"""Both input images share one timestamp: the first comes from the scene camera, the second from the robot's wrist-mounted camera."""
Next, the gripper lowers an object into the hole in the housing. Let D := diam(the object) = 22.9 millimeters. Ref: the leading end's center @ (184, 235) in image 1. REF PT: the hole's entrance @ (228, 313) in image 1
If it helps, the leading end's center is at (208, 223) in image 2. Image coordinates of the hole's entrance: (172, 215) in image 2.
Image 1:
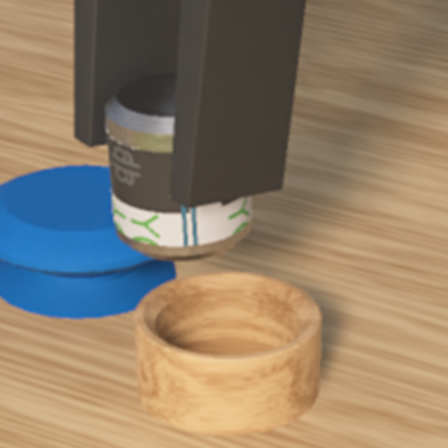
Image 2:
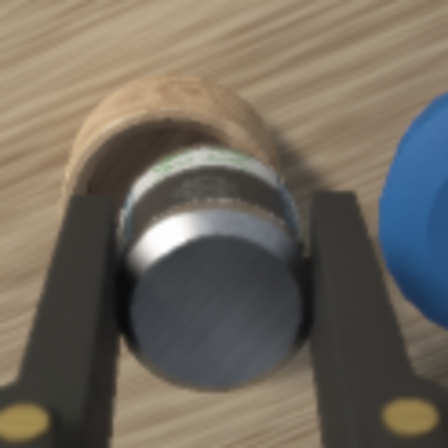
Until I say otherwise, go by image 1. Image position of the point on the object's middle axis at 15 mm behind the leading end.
(179, 153)

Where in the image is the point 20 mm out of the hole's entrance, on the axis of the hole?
(227, 207)

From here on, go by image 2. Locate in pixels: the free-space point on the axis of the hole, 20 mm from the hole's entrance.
(169, 280)

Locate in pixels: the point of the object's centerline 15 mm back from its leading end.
(213, 273)

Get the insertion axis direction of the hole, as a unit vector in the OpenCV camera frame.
[0.00, -0.44, 0.90]

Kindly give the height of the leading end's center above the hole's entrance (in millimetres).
14

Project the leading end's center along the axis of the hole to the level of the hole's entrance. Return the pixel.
(208, 180)

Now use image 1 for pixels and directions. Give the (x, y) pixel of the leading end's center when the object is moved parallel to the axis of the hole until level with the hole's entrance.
(186, 310)

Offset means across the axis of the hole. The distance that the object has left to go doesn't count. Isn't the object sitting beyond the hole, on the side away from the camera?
Yes

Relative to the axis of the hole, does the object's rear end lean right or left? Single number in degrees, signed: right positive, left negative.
-2

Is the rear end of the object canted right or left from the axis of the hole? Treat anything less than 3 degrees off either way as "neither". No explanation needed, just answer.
neither

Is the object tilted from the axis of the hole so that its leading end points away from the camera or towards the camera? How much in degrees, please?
0 degrees
